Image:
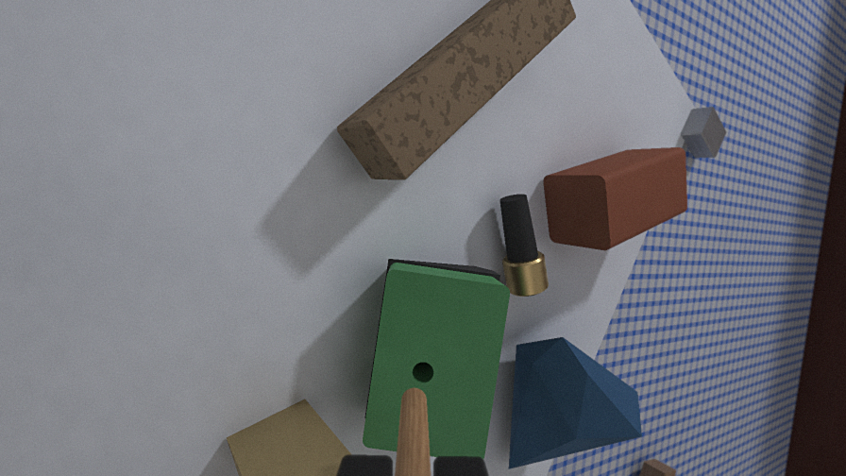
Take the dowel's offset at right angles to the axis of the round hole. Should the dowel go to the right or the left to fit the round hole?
It should go to the right.

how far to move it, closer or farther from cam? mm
farther, 3.2 mm
